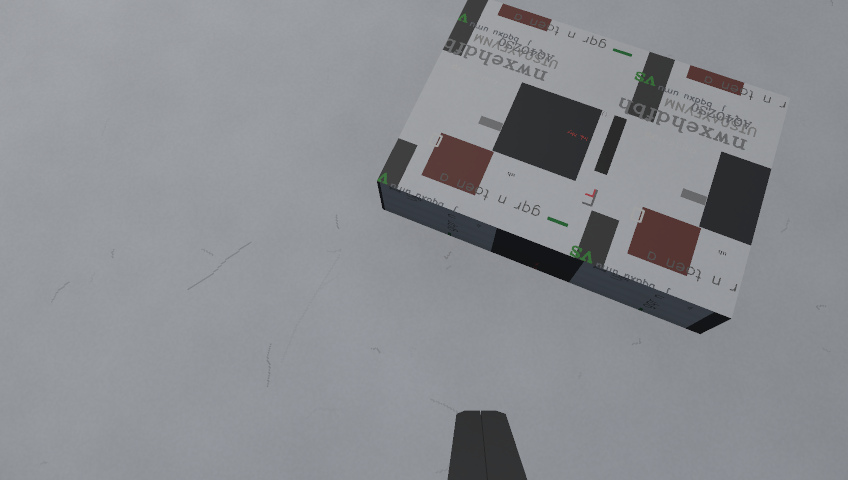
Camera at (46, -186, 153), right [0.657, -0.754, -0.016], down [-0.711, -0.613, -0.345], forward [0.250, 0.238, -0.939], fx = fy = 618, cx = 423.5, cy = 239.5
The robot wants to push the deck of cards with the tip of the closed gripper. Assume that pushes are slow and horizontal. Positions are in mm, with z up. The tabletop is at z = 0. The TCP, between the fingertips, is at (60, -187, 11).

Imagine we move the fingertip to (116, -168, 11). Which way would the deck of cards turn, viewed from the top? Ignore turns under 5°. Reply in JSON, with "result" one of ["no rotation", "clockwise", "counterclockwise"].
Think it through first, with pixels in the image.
The push goes from (480, 419) to (564, 192).
In the image, it goes mostly up.
The center of mass is at (579, 155). Projected to the push's height, it's at (582, 150).
The push's line passes through the center of mass.
Pushing up, through the center of mass, slides it with almost no turn.
Answer: {"result": "no rotation"}

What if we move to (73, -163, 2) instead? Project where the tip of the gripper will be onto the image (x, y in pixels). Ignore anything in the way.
(436, 314)

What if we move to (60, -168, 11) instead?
(415, 362)
